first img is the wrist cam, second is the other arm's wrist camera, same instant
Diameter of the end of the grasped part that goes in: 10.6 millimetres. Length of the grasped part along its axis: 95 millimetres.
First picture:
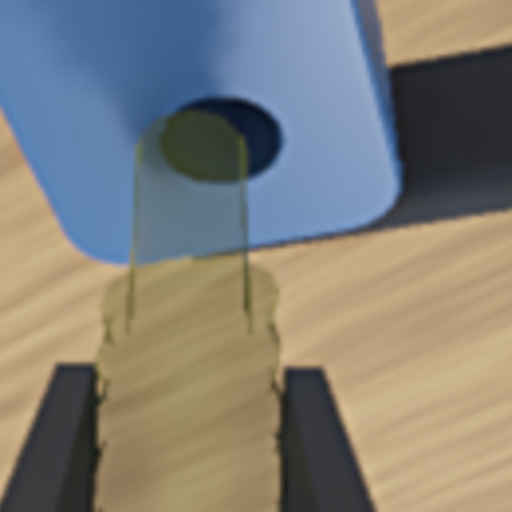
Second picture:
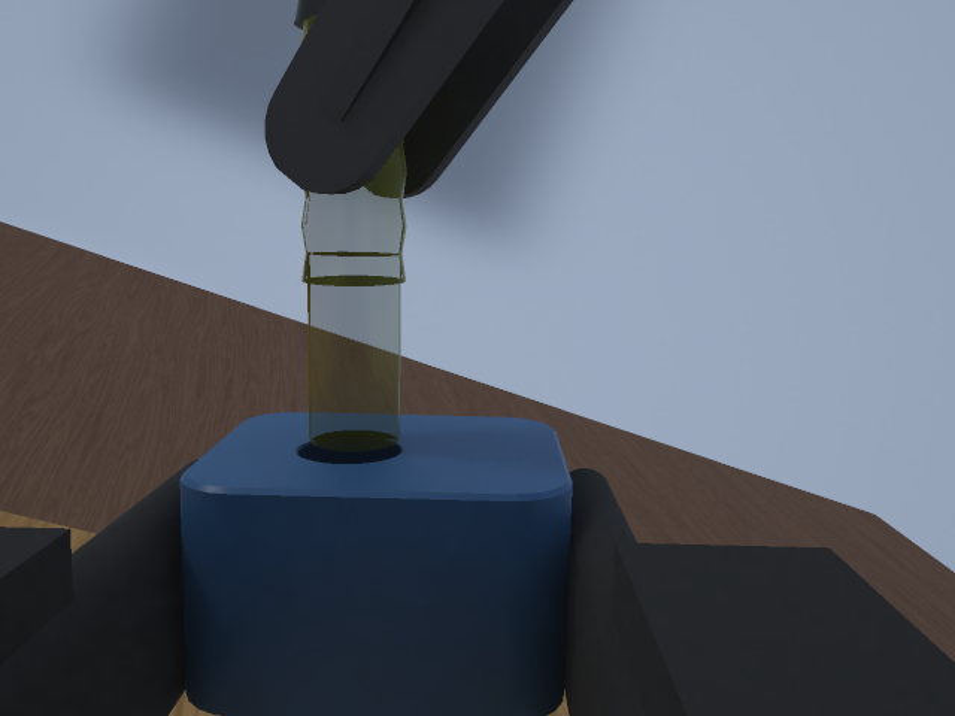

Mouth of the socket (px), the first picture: (222, 141)
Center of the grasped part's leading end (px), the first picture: (190, 148)
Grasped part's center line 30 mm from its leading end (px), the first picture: (188, 407)
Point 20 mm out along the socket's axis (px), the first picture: (222, 303)
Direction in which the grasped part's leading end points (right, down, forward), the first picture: [0.00, -0.71, 0.71]
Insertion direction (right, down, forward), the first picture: [0.01, -0.71, 0.71]
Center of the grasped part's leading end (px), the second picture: (354, 440)
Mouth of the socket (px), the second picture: (349, 449)
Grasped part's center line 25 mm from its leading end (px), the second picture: (354, 225)
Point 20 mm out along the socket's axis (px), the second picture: (349, 273)
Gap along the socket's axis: 0.3 mm
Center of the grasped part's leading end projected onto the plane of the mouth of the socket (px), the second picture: (354, 443)
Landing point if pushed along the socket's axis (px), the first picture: (190, 146)
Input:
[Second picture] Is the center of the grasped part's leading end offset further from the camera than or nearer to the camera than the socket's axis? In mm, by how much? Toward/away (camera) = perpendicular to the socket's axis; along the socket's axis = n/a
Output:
Further, 3.0 mm
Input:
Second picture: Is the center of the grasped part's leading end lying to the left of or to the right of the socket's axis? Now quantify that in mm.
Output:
Right, 0.6 mm
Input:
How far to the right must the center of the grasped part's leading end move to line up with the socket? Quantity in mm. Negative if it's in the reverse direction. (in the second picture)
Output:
-0.6
